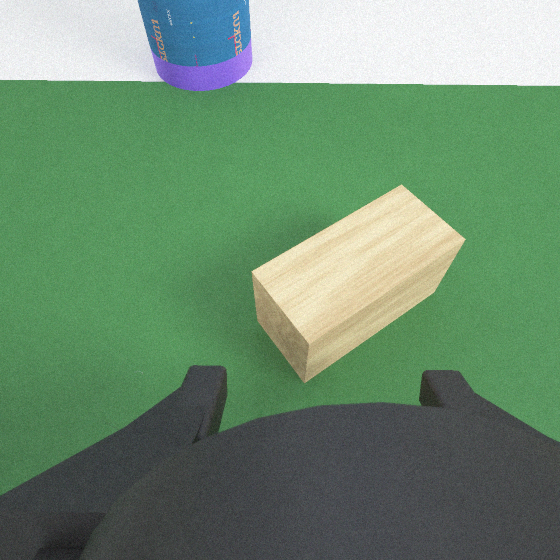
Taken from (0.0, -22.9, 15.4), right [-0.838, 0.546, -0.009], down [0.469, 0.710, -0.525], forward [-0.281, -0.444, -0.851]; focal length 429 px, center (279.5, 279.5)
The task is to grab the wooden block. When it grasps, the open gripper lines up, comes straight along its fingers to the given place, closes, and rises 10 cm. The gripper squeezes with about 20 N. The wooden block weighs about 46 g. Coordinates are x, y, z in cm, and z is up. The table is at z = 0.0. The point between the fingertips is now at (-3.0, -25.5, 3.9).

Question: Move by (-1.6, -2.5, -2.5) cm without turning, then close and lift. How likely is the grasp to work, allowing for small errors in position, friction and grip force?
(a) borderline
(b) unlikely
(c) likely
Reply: b

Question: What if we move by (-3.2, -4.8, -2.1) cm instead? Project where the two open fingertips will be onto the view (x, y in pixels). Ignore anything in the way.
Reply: (244, 255) and (381, 257)

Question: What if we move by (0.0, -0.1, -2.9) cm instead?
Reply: (235, 406) and (394, 410)
